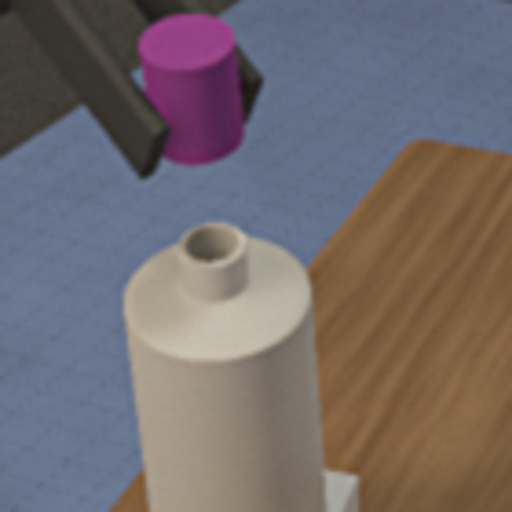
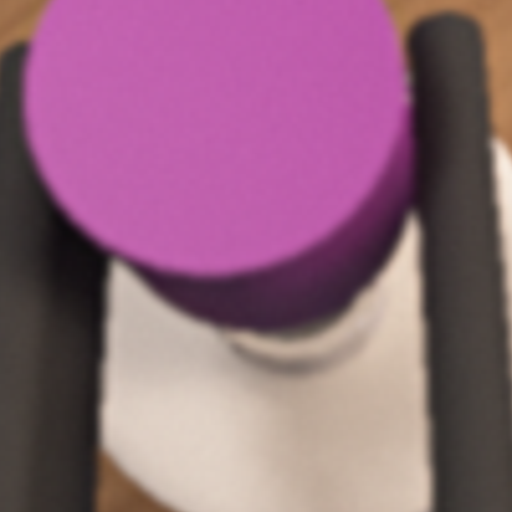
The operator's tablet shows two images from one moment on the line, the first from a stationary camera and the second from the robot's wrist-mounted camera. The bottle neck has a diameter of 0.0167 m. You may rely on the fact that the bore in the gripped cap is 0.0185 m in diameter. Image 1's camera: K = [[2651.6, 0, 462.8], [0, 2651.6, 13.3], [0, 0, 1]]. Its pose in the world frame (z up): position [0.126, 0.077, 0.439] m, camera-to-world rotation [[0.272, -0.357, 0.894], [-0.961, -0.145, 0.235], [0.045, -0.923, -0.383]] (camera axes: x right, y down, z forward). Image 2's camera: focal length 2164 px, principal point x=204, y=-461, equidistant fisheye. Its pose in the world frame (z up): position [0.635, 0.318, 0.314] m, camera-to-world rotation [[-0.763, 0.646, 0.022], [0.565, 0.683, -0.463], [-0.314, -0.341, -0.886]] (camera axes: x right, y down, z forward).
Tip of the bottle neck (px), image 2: x=287, y=264
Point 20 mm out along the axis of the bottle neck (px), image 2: x=265, y=219
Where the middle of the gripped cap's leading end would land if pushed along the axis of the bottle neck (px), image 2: x=298, y=263
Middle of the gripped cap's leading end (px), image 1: x=198, y=137
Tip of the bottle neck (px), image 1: x=212, y=244
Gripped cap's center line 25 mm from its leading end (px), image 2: x=218, y=99
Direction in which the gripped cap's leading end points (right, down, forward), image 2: [0.12, 0.47, 0.87]
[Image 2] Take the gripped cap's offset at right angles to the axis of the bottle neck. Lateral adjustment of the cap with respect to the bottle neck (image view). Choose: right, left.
Left
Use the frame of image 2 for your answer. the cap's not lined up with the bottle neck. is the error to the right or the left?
to the right
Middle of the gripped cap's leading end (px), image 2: x=259, y=179
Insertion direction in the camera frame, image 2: [0.12, 0.49, 0.87]
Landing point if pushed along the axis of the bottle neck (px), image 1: x=209, y=245
